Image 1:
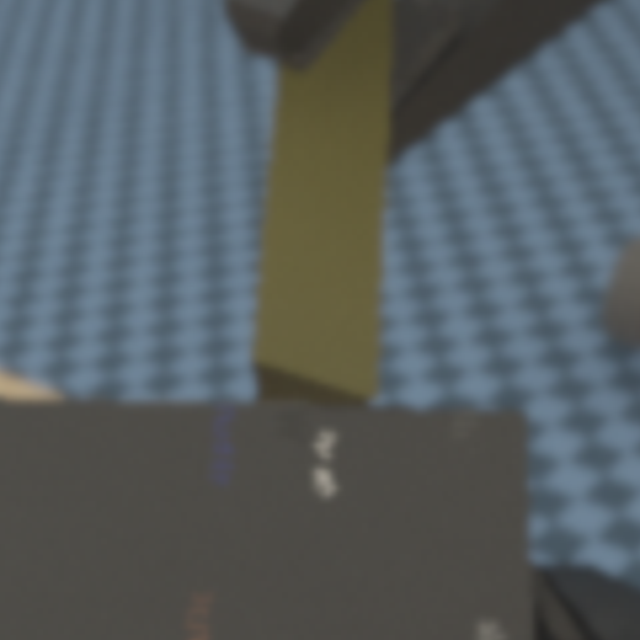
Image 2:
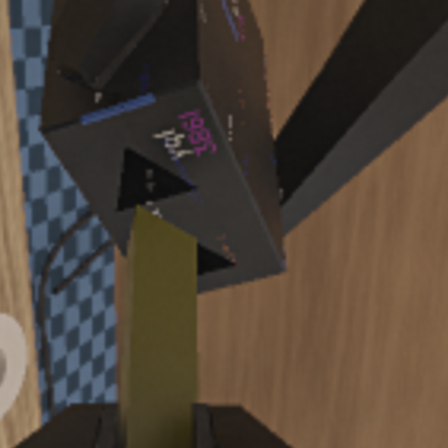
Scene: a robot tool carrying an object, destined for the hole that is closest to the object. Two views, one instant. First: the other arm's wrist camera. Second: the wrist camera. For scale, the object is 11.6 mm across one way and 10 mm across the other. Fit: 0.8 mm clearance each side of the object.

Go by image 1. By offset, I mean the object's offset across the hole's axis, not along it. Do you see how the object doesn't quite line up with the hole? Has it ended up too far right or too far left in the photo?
It's ended up too far left.
